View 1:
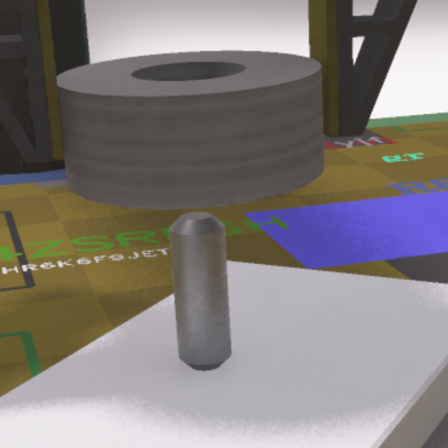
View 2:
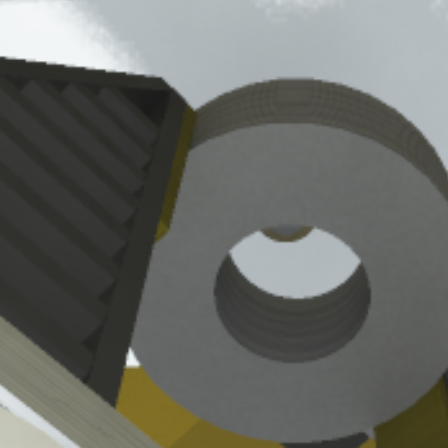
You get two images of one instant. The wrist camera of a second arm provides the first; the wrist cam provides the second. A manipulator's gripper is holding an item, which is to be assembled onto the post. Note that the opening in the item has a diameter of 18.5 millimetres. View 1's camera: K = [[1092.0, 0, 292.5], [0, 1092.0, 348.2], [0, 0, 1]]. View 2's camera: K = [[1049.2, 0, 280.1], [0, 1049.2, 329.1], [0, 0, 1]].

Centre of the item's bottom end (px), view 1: [196, 173]
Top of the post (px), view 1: [196, 215]
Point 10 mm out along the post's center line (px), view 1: [192, 156]
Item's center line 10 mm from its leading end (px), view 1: [192, 113]
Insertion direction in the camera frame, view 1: [0.03, 0.93, 0.37]
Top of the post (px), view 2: [285, 217]
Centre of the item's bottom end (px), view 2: [296, 236]
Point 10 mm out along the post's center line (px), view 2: [285, 248]
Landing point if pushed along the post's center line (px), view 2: [296, 215]
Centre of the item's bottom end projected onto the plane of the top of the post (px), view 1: [199, 213]

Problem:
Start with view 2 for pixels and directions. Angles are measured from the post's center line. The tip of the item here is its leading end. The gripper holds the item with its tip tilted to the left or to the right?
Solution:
The tip is tilted to the right.

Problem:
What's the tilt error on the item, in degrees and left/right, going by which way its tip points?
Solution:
2.0° right

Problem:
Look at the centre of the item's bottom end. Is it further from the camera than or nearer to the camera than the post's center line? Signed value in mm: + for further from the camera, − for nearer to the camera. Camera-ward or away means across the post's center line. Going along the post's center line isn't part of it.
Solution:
-0.3

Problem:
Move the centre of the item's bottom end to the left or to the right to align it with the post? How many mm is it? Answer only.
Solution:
Left, 1.5 mm

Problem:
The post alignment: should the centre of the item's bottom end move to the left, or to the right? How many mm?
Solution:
Left, 1.5 mm

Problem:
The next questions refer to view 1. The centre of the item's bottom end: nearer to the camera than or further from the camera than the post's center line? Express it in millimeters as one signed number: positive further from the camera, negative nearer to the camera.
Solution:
1.4

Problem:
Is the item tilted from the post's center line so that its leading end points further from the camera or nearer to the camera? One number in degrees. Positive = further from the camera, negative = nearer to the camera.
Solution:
1.9
